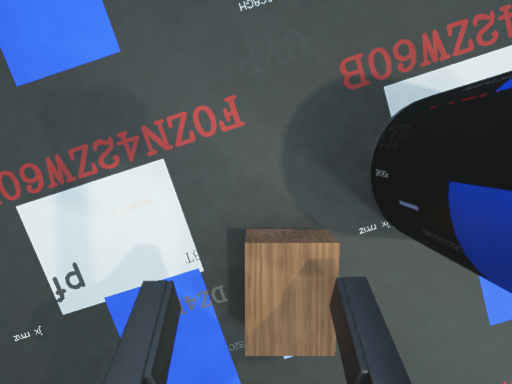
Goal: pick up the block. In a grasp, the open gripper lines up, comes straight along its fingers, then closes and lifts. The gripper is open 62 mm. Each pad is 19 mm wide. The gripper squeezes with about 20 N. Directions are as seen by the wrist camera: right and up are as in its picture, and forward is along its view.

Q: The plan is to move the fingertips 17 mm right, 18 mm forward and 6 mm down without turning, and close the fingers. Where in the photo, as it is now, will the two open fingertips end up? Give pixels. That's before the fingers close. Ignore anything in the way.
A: (224, 293) and (358, 291)

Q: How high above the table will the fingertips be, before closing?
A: 21 mm

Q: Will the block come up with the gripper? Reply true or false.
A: true
